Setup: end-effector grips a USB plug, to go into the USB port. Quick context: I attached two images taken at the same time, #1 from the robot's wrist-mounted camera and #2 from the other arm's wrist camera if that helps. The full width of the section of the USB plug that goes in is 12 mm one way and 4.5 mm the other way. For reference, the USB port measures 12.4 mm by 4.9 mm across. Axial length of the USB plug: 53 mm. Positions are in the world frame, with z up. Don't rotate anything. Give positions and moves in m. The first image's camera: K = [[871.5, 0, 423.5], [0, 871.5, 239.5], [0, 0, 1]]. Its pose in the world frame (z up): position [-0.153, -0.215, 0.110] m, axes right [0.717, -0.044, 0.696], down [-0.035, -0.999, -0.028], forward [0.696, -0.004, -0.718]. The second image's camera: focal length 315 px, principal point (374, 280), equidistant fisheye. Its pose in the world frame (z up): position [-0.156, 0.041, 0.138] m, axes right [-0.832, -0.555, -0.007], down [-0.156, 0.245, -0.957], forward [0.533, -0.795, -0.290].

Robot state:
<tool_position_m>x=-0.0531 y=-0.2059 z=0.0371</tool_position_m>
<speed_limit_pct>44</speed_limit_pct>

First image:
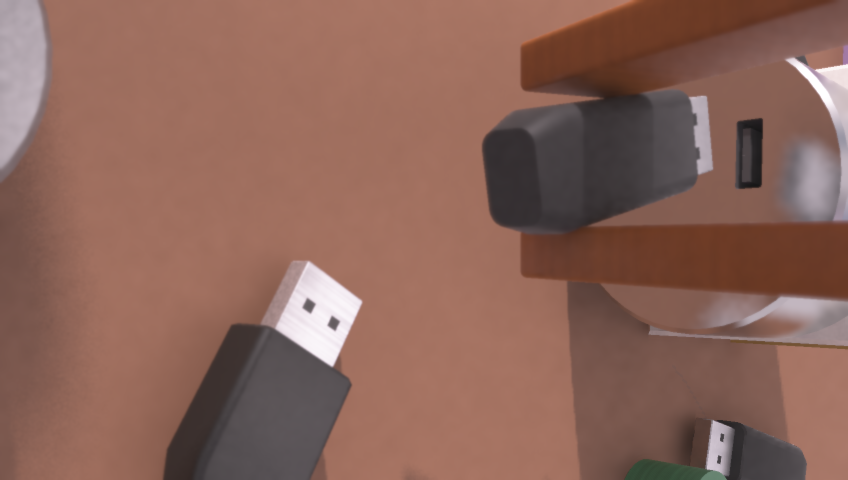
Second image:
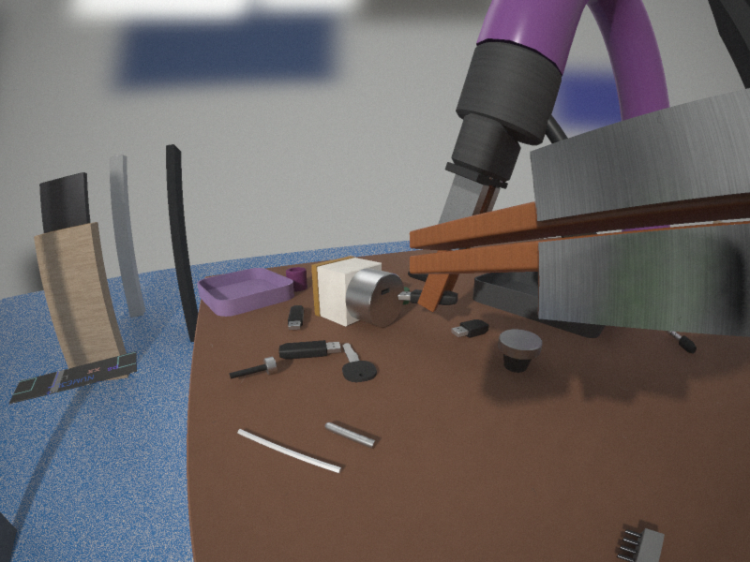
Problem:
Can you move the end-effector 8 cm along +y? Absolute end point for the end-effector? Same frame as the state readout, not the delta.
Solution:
x=-0.0531 y=-0.1259 z=0.0371
